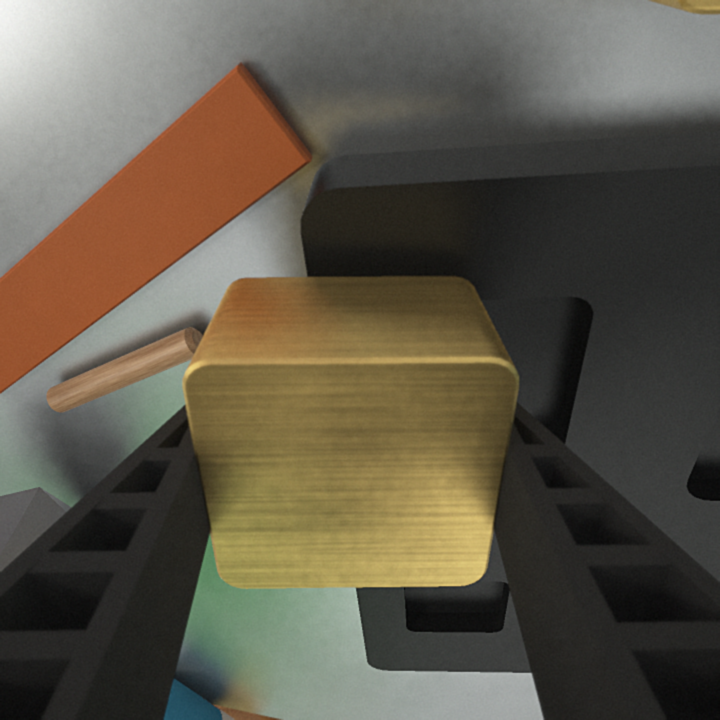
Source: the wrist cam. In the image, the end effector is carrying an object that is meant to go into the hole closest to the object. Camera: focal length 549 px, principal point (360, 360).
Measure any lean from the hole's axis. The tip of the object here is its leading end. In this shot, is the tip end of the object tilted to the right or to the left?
It's tilted to the left.
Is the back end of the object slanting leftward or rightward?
It slants rightward.
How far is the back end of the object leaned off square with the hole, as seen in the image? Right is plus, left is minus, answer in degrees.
4.3°
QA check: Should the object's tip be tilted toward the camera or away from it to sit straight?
The tip should be tilted 8.0° toward the camera.
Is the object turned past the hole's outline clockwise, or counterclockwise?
clockwise
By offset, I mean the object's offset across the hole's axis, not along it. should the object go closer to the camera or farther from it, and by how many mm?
farther from the camera, 10.8 mm
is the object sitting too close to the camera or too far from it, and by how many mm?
too close to the camera, 10.8 mm
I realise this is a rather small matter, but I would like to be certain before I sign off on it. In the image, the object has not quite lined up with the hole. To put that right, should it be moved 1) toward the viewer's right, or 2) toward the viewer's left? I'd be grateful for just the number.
1
